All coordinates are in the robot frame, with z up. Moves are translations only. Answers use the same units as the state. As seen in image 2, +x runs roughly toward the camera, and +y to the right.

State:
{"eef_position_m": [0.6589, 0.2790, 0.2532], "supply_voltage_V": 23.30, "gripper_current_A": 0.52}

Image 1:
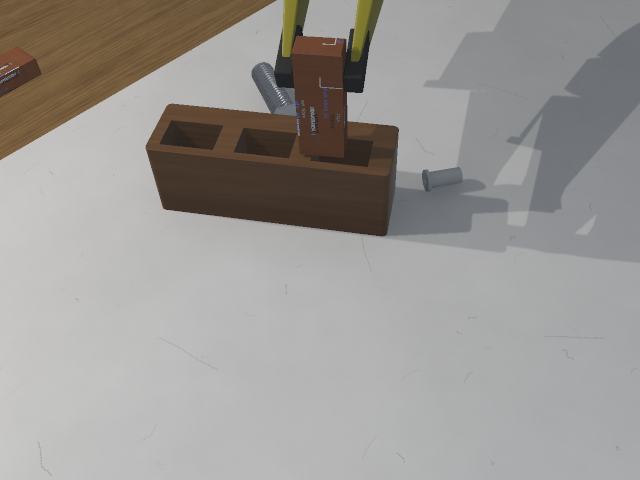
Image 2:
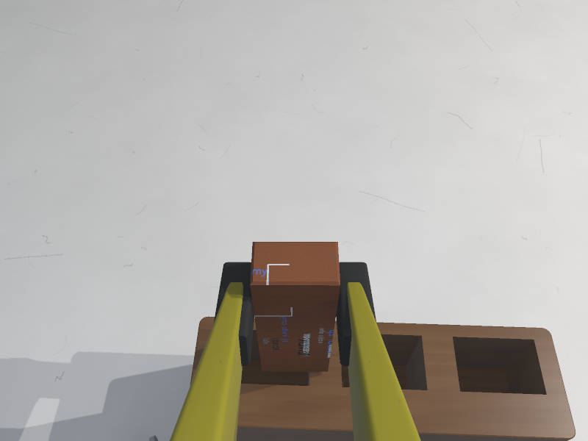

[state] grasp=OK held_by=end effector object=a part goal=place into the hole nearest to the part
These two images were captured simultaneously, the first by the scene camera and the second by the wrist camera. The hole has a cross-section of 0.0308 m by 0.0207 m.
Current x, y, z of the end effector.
[0.6589, 0.2790, 0.2532]
